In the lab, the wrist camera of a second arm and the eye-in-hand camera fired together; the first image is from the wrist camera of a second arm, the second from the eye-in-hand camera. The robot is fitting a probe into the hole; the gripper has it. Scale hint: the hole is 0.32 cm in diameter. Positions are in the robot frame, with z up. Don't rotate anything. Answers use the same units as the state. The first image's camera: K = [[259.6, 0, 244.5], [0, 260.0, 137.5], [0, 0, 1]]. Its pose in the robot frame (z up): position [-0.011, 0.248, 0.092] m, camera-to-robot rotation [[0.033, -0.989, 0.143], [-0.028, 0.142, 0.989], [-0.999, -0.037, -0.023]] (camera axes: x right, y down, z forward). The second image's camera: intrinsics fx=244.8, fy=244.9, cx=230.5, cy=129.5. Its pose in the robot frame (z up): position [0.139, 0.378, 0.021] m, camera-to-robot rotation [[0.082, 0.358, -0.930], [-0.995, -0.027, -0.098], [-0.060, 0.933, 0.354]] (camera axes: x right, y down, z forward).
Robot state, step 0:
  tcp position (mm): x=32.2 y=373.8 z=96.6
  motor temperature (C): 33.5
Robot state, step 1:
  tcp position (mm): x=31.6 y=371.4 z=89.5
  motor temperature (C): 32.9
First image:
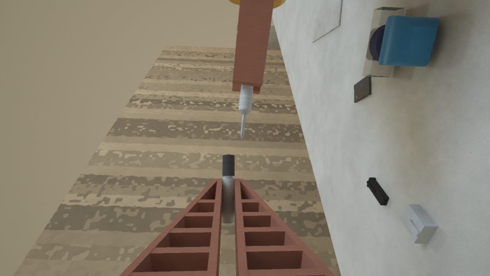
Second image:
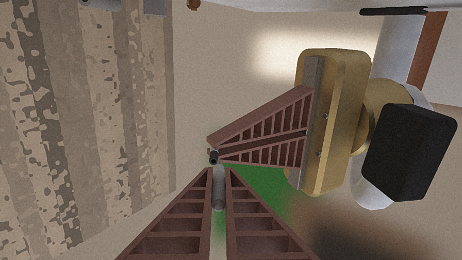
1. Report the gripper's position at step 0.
x=32.2 y=373.8 z=96.6

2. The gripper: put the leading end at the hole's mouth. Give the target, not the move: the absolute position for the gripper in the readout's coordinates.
x=24.3 y=374.3 z=95.4

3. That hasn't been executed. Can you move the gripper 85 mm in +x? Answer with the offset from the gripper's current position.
x=85.0 y=0.0 z=0.0
